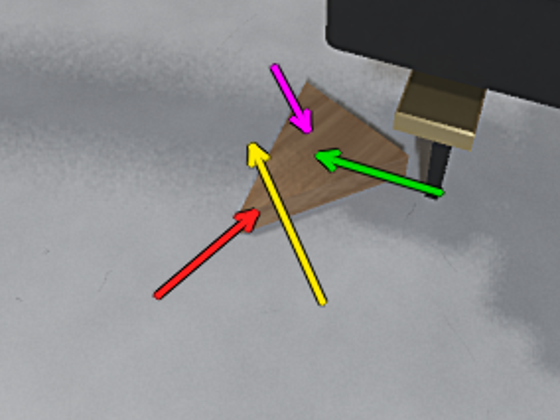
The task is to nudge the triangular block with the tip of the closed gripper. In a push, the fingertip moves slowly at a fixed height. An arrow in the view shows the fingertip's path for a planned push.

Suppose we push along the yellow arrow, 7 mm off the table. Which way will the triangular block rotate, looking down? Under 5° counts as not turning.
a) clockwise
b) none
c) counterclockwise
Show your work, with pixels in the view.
The push goes from [322, 302] to [252, 146].
In the view, it goes mostly up.
The center of mass is at [318, 157].
The push's line passes left of the center of mass.
Pushing up, left of the center of mass, turns it clockwise.
Answer: a
